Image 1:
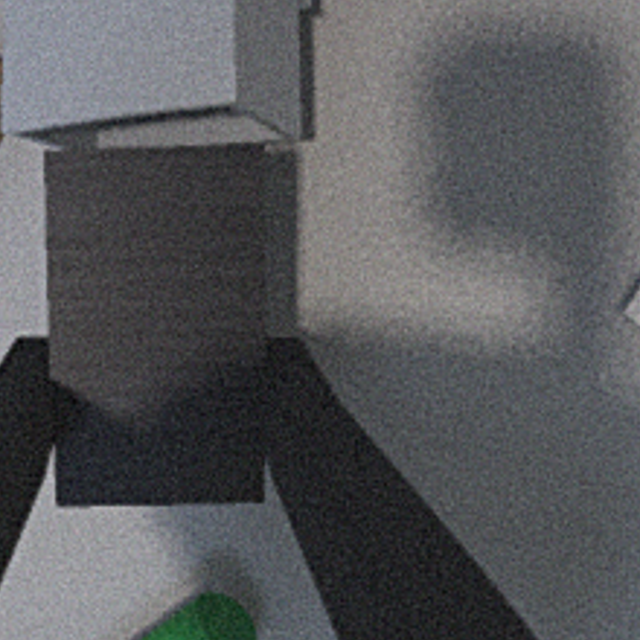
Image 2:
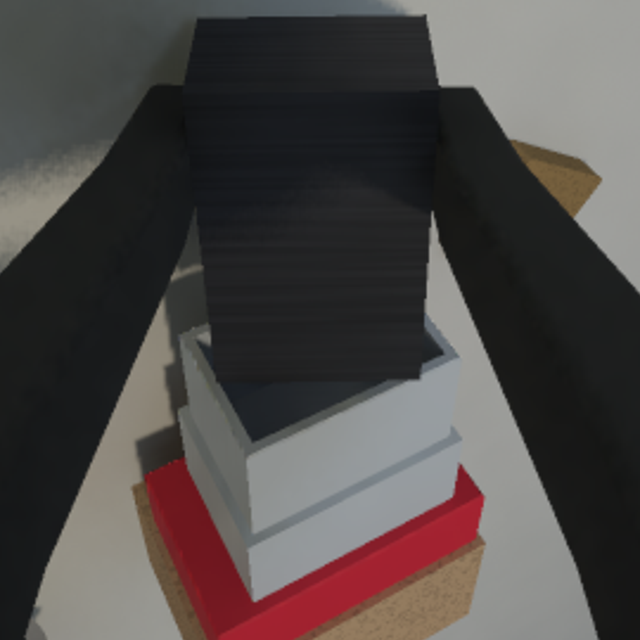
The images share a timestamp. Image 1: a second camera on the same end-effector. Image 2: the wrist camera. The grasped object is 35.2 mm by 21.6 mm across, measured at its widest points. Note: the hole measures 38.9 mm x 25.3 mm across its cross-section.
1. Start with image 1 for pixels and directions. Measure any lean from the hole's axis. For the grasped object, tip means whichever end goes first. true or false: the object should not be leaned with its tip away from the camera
false
